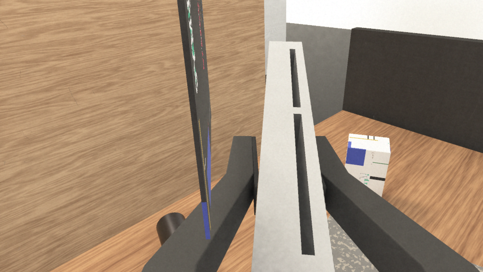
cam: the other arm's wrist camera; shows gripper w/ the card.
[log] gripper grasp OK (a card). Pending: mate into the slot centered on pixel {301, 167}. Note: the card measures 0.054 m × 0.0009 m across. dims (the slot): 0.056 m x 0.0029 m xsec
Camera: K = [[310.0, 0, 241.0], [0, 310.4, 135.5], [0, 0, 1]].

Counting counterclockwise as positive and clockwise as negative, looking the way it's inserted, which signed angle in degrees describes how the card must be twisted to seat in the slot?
-10°
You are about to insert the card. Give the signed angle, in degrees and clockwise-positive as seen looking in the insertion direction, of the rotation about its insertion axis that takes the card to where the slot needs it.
+10°
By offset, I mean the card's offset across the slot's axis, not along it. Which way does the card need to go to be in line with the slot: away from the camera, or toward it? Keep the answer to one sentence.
It needs to go away from the camera.
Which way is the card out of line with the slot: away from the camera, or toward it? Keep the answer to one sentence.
It is out of line toward the camera.
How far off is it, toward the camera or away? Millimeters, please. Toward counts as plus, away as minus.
+4.0 mm
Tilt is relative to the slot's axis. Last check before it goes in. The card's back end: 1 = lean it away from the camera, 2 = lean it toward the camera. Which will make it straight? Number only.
2
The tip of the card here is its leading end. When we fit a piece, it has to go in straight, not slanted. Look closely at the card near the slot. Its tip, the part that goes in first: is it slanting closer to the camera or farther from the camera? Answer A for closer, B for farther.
A
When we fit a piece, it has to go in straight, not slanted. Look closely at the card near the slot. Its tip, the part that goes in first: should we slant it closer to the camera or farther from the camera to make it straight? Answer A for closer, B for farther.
B
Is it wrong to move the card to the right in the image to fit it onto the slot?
No
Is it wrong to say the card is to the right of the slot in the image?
Yes
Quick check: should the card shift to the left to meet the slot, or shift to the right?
It should shift to the right.
